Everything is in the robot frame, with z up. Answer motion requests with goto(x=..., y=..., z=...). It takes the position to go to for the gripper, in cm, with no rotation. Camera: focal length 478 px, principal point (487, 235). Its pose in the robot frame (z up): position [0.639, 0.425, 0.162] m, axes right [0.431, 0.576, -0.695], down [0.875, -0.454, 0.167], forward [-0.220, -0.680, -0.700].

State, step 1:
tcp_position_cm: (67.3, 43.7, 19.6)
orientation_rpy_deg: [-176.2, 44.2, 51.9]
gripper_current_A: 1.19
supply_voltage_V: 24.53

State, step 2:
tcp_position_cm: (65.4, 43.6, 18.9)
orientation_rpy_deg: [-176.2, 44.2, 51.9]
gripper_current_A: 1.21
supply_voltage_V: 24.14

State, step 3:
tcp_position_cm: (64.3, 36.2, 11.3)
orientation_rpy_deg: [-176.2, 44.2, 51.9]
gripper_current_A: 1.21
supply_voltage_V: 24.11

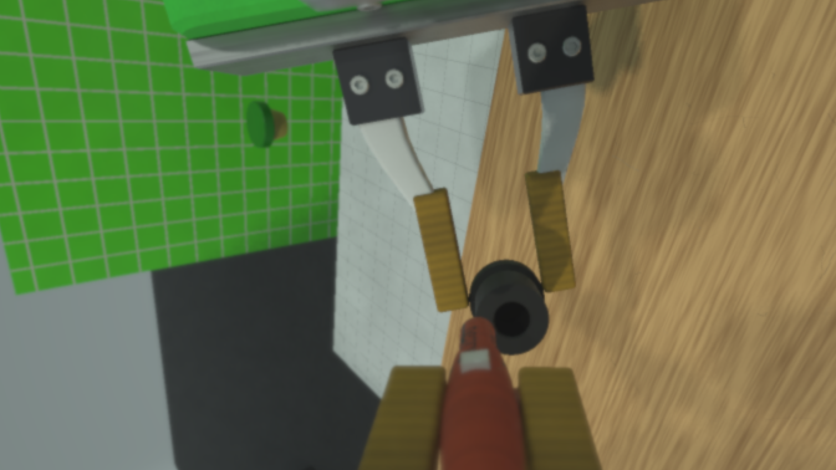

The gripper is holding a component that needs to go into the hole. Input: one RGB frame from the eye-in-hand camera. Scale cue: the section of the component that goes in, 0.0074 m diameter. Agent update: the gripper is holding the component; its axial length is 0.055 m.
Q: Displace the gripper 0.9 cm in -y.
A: goto(x=64.3, y=35.3, z=11.3)

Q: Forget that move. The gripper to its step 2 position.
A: goto(x=65.4, y=43.6, z=18.9)
